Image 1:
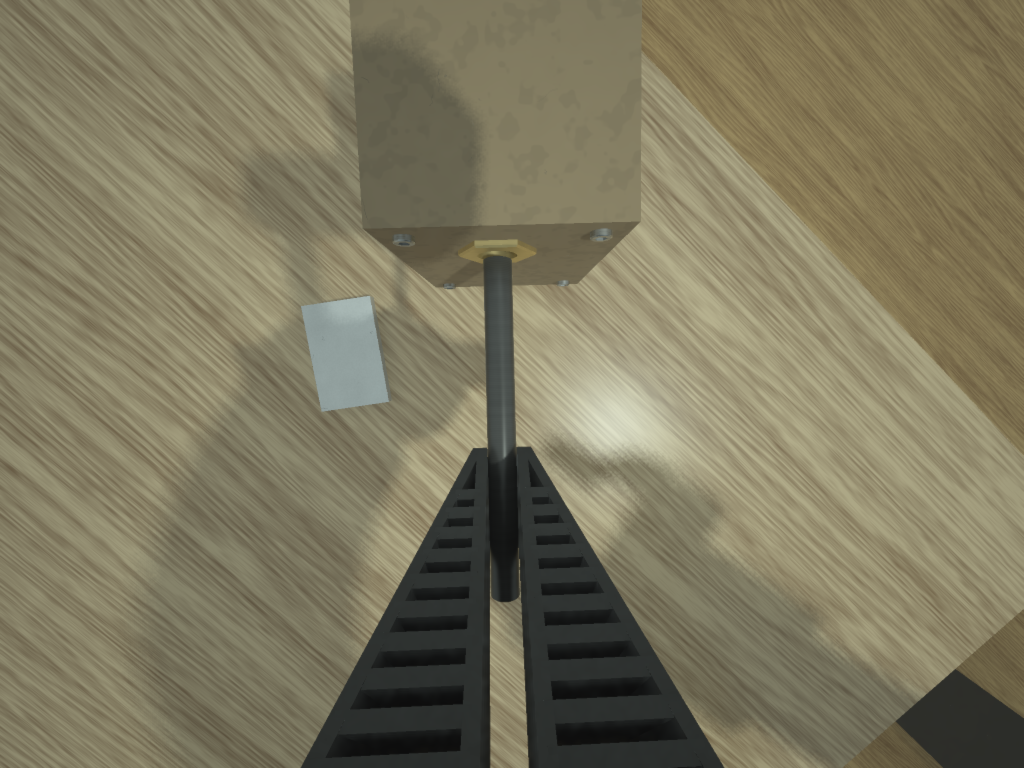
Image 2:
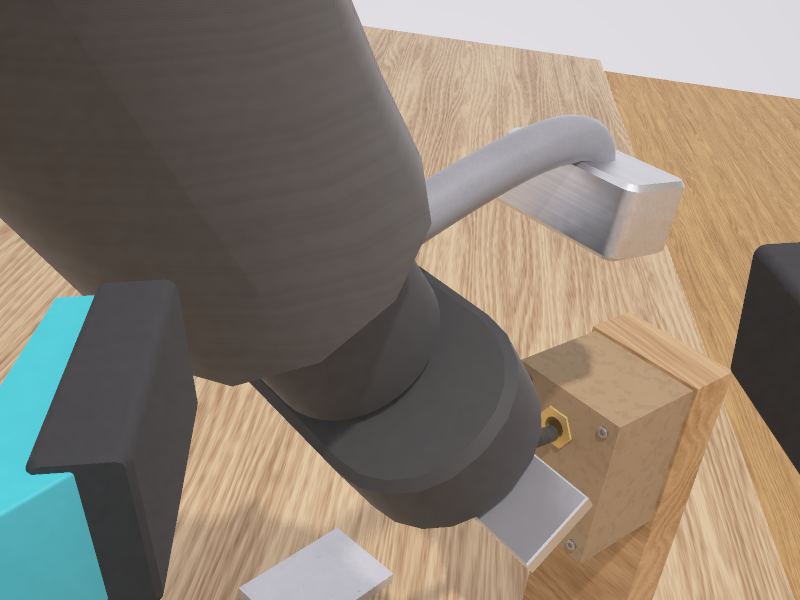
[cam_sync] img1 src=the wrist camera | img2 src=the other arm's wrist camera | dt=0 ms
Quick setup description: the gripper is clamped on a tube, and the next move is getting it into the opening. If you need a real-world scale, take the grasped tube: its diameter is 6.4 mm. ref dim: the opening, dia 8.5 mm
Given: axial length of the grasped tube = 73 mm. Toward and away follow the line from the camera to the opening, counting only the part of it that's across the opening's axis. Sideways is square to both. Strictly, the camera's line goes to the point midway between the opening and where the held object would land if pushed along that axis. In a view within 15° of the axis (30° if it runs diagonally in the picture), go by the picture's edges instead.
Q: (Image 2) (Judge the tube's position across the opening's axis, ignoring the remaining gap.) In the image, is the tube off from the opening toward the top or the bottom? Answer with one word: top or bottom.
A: bottom
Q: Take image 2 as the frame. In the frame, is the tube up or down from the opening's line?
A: It's down from the line in the frame.
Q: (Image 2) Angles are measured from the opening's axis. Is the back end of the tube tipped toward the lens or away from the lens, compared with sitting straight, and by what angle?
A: Toward the lens, 4.3°
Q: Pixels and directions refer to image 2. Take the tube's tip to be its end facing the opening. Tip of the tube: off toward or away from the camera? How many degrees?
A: Away, 4.3°
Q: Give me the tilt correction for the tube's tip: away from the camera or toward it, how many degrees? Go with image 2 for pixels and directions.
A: Toward the camera, 4.3°
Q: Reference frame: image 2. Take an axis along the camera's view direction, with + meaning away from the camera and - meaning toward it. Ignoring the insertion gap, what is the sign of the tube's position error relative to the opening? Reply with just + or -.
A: +
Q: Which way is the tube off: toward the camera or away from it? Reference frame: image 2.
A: Away from the camera, 2.0 mm.
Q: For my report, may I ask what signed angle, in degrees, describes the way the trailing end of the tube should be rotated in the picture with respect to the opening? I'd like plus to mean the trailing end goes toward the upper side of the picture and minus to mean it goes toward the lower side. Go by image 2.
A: -3.6°
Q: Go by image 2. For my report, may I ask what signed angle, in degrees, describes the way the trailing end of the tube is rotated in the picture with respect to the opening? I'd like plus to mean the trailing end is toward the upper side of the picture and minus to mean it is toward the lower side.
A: +3.6°
